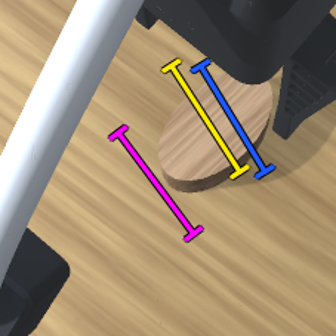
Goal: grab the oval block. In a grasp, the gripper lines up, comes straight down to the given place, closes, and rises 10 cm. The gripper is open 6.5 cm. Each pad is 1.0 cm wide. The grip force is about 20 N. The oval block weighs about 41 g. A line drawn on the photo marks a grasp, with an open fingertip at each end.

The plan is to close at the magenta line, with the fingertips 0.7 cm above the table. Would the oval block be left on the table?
Yes
